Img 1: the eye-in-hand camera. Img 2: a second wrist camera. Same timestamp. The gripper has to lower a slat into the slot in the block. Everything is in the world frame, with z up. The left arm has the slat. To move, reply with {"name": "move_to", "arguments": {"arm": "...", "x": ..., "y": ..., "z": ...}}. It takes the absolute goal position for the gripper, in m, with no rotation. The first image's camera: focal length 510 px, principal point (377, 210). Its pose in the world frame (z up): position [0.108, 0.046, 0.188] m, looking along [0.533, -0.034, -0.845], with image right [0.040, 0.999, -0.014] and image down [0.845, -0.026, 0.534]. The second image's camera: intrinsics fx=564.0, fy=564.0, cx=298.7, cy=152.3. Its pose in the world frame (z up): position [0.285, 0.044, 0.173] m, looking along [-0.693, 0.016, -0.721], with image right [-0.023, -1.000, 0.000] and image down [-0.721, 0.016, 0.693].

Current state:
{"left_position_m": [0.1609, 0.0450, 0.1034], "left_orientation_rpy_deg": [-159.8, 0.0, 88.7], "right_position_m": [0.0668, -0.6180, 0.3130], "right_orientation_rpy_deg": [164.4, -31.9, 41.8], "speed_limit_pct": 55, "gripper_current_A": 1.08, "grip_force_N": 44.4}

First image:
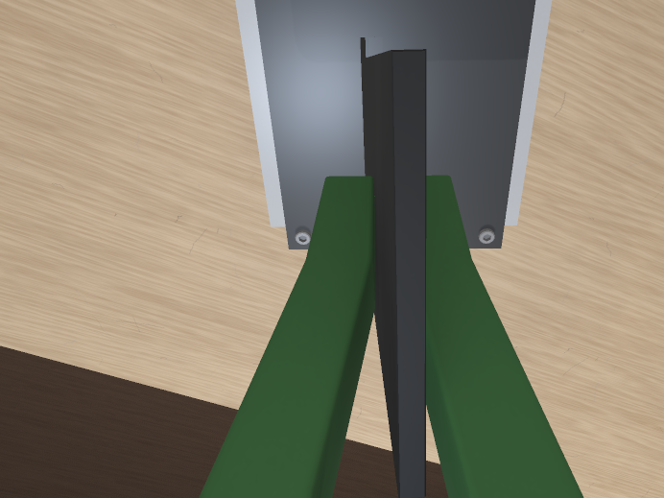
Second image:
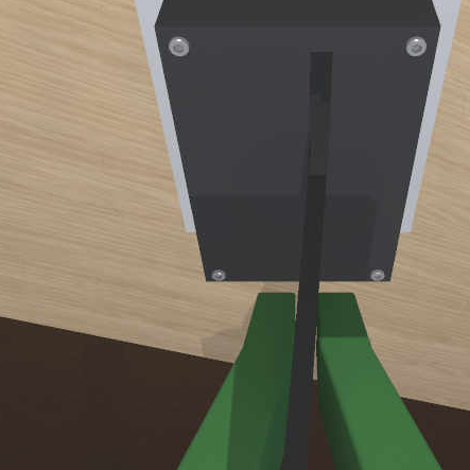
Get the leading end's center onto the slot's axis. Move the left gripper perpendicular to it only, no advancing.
{"name": "move_to", "arguments": {"arm": "left", "x": 0.1584, "y": 0.0452, "z": 0.1034}}
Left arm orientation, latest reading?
[-159.8, 0.0, 88.7]
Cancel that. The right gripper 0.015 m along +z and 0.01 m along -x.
{"name": "move_to", "arguments": {"arm": "right", "x": 0.0568, "y": -0.6180, "z": 0.3280}}
